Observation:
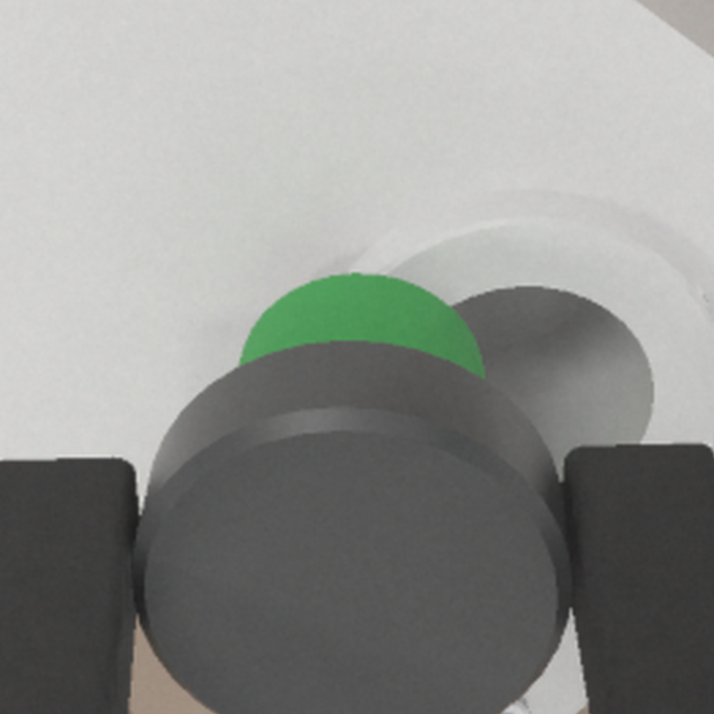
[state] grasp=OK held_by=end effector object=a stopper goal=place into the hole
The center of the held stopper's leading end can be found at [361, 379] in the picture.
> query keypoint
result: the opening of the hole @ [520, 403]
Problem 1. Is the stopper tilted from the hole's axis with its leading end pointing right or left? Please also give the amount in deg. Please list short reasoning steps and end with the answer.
Leading end at [361, 379]
20 mm back along its center line: [352, 546]
If it were straight, that would be at [371, 542]
The difference has a component of 19.8 px left
At about 15.22 px/mm, that's 19.8 / 15.22 = 1.3 mm
Its rear end leans asin(1.3 / 20) = 4° that way, so its leading end points right
Answer: Right, 4°

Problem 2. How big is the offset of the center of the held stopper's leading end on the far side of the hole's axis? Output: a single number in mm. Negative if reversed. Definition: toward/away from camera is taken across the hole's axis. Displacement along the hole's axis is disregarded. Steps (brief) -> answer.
Leading end at [361, 379], hole at [520, 403]
Gap along the axis ≈ 0.8 mm
Pushed straight in, it lands at [360, 373]
Its miss has a component of 49.6 px closer to the camera
Scale that way ≈ 11.13 px/mm
Offset = 49.6 / 11.13 = 4.5 mm
Answer: -4.5

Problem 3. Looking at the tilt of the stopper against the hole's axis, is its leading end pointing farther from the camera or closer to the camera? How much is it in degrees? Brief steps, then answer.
If it were straight, the stopper would be seen about 32° from end-on
It's seen about 33° from end-on
Its rear end leans 33 - 32 = 1° farther from the camera, so its leading end points closer to the camera
Answer: Closer, 1°

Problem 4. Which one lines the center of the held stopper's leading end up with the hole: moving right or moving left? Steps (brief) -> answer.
Leading end at [361, 379], hole at [520, 403]
Gap along the axis ≈ 0.8 mm
Pushed straight in, it lands at [360, 373]
Its miss has a component of 153.9 px left
Scale that way ≈ 13.21 px/mm
Offset = 153.9 / 13.21 = 11.7 mm
Answer: Right
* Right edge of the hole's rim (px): [653, 385]
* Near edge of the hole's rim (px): [506, 287]
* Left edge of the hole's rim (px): [387, 420]
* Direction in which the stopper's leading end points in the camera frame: [0.06, -0.48, 0.88]
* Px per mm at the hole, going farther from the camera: 11.0
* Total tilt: 4°
